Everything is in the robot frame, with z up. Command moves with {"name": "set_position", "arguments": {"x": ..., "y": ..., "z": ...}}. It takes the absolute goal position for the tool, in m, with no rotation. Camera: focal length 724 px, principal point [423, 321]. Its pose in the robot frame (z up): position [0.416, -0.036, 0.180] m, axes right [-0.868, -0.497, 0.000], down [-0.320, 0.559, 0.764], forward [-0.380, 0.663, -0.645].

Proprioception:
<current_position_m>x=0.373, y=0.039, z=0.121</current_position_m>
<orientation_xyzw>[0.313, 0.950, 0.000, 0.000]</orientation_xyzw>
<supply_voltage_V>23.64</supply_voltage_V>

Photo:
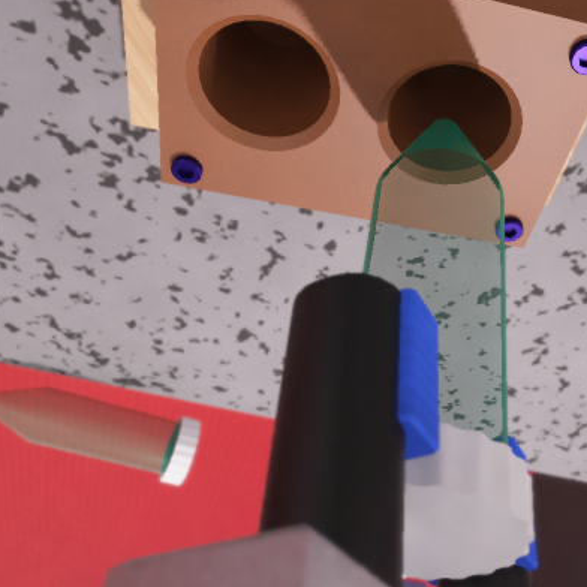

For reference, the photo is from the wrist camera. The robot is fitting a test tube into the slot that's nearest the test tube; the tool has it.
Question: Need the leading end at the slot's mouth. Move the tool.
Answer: {"name": "set_position", "arguments": {"x": 0.372, "y": 0.038, "z": 0.121}}
